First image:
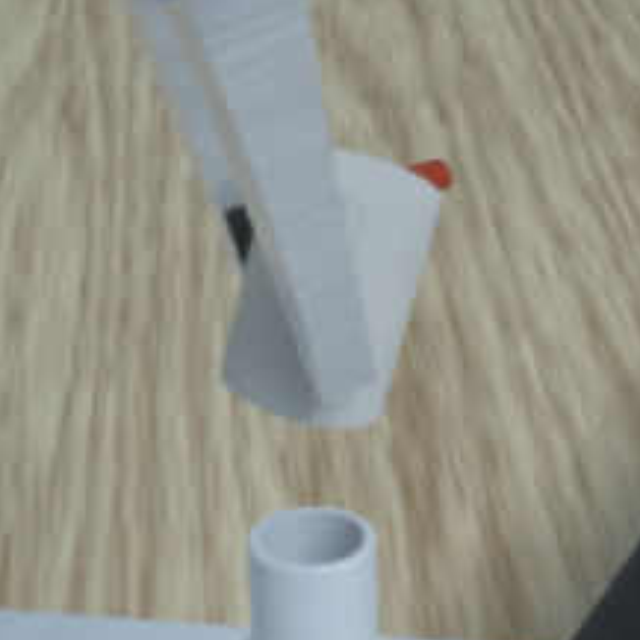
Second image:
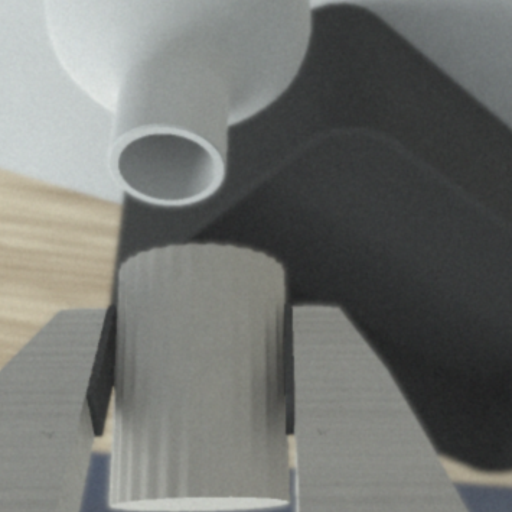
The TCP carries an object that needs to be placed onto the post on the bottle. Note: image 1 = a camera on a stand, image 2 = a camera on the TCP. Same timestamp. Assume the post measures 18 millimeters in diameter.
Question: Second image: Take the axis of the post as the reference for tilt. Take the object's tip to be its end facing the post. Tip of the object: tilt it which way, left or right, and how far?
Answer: 3° to the right
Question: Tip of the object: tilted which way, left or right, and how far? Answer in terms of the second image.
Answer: 3° to the left
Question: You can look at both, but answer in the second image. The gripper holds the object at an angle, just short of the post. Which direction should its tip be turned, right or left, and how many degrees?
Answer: Right, 3 degrees
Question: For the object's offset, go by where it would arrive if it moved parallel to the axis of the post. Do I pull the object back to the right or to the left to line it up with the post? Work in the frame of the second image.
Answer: left
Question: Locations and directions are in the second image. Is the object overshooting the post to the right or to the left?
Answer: right
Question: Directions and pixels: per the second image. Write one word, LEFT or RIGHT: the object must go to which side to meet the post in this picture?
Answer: LEFT
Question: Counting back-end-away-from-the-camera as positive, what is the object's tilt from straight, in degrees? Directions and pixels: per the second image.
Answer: 16 degrees
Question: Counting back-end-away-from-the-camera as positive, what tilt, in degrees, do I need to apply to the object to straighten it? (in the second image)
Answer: -16 degrees
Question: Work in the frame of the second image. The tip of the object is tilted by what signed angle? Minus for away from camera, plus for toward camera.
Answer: +16°
